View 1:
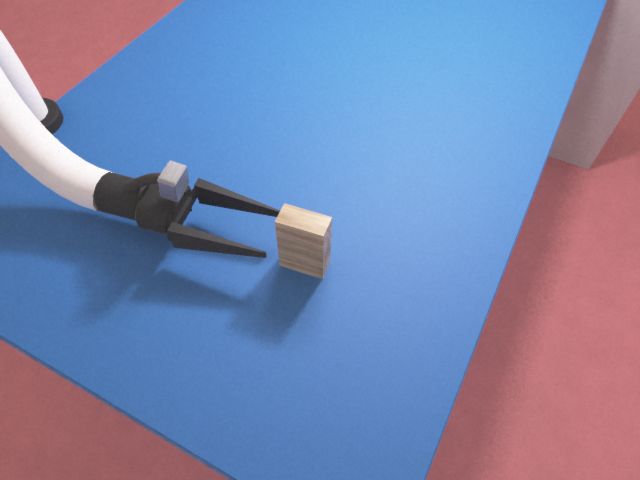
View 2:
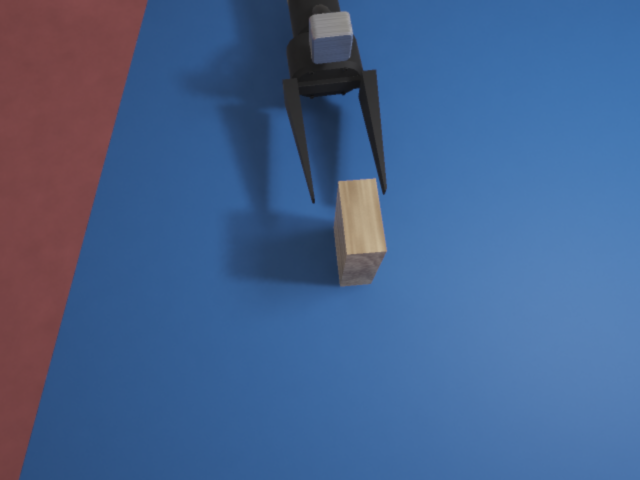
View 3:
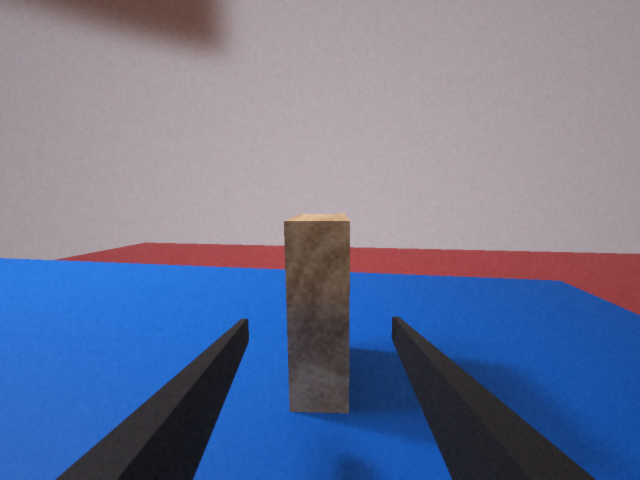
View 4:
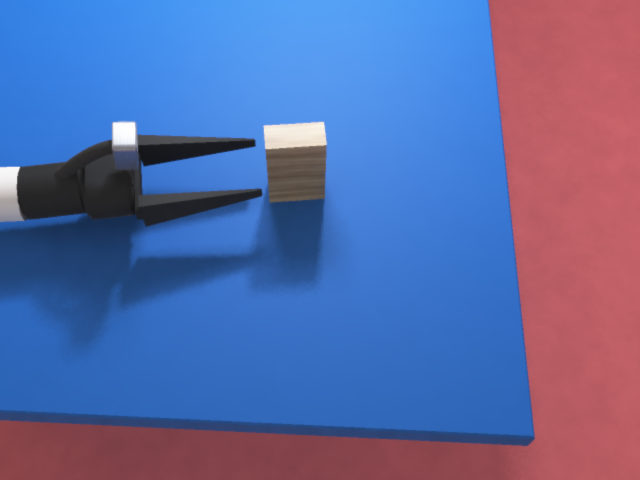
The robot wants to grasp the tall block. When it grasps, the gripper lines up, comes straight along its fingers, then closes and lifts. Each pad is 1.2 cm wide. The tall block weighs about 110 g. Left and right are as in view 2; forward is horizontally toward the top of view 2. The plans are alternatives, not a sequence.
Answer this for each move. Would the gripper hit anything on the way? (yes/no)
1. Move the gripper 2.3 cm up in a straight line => no
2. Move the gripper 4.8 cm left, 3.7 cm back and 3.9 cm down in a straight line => yes
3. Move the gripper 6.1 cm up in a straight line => no
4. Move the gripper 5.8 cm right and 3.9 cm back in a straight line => yes
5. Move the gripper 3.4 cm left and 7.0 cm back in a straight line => yes
